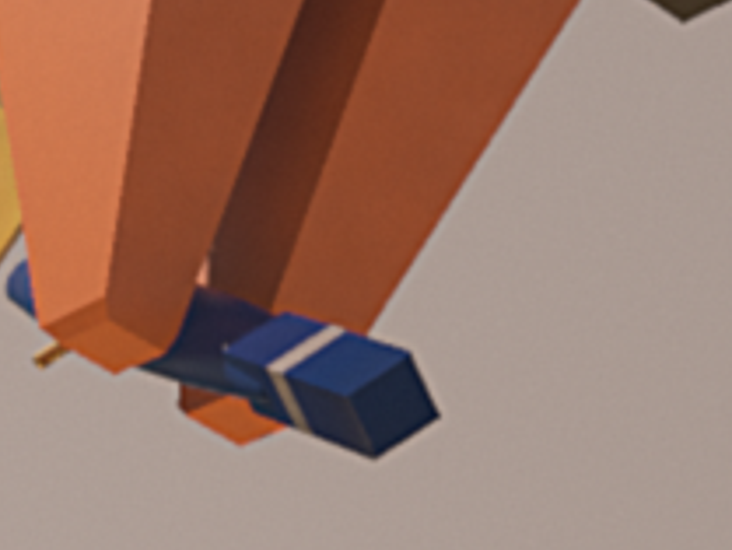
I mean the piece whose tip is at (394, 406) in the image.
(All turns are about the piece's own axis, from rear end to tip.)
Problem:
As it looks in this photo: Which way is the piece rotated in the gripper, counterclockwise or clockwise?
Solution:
Clockwise
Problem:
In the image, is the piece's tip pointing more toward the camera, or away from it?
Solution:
Toward
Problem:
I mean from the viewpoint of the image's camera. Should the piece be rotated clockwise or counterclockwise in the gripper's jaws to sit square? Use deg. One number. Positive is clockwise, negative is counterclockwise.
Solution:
-30
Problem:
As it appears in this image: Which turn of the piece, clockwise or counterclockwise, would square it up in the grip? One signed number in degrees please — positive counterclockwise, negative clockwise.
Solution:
30
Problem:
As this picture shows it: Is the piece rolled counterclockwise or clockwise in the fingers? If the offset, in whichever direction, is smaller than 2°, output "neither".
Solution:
Clockwise
